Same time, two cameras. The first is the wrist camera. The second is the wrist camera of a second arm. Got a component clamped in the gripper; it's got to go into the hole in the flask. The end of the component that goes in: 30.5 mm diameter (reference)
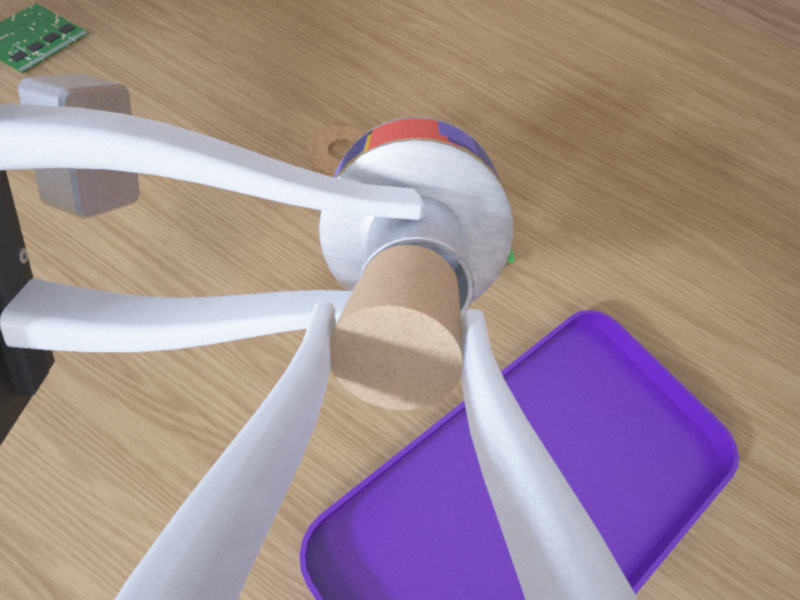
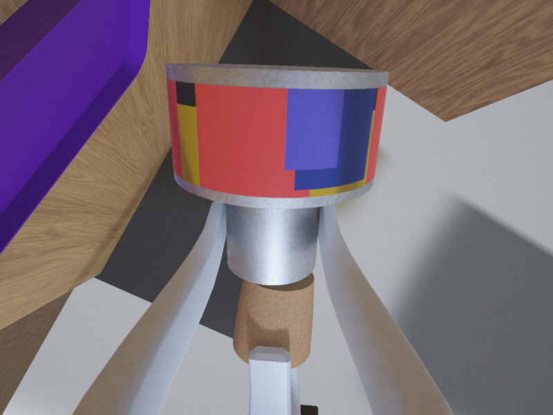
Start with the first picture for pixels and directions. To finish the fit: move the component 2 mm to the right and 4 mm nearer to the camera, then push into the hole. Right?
Not yet. That move goes the wrong way. Tilt the component's tail end 6° to the right and 3° nearer to the camera, pivoting on its leading end. Shift the component 2 mm to the right and 4 mm further from the camera. Then guide it straight in.
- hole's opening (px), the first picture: [416, 290]
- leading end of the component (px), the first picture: [410, 287]
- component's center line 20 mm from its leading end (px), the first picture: [400, 329]
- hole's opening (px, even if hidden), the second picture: [271, 260]
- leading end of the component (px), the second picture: [279, 273]
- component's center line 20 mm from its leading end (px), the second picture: [274, 317]
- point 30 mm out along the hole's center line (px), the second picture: [269, 322]
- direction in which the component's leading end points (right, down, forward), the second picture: [0.10, -0.96, -0.28]
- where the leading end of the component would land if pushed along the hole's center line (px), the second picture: [280, 263]
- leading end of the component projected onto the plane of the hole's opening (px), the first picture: [410, 279]
